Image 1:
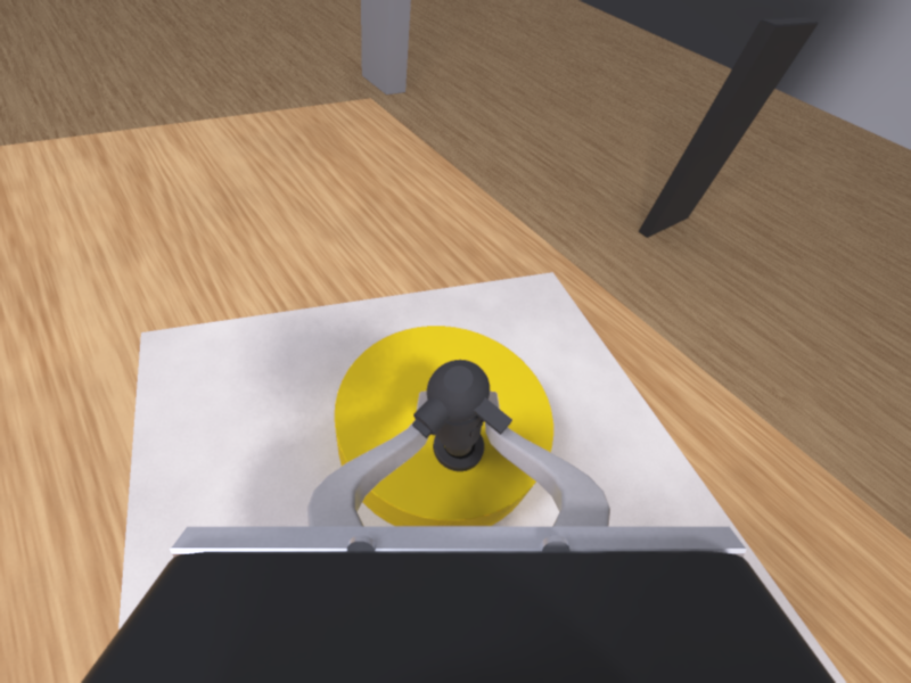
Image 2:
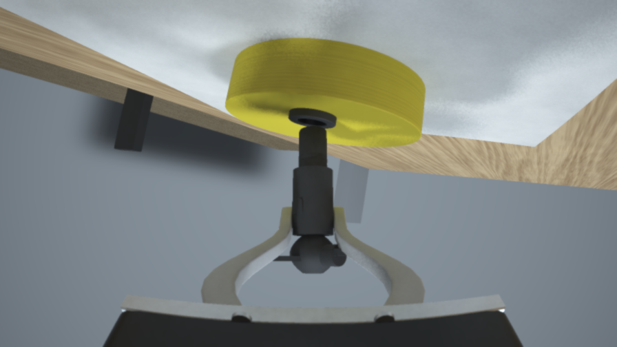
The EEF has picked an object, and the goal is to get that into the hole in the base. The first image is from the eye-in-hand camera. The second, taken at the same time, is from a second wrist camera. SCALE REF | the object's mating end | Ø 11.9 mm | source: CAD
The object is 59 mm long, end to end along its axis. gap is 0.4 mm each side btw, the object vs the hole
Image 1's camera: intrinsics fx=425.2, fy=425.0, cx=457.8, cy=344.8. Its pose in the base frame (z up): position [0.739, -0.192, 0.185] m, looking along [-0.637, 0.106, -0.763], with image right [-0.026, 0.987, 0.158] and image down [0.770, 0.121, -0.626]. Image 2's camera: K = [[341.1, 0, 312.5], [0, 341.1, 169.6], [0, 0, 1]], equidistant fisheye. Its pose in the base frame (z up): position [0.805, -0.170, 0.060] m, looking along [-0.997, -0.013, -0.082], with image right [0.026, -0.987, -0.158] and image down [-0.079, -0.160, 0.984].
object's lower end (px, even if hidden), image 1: (458, 441)
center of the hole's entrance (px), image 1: (459, 443)
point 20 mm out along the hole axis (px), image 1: (468, 419)
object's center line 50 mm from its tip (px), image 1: (458, 392)
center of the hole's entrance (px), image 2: (311, 122)
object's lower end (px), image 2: (312, 131)
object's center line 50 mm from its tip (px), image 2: (312, 249)
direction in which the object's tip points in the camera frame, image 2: [0.00, -0.97, 0.26]
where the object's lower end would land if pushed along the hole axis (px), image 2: (314, 122)
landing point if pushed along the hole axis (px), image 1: (456, 445)
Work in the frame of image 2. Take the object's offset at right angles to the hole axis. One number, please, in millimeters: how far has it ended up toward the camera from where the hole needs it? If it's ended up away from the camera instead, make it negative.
+1.1 mm
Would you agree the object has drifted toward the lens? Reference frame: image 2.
Yes
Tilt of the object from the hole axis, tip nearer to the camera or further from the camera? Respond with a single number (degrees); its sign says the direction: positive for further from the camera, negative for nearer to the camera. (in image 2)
11
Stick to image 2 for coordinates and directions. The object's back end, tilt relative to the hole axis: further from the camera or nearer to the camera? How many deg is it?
nearer, 11 deg
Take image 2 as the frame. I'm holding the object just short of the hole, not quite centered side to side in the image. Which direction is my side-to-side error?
Rightward.
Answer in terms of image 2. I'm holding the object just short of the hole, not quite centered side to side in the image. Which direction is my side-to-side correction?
Leftward.
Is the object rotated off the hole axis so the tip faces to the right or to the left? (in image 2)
left
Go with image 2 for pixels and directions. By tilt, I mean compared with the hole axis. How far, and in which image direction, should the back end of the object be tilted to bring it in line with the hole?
9° to the left
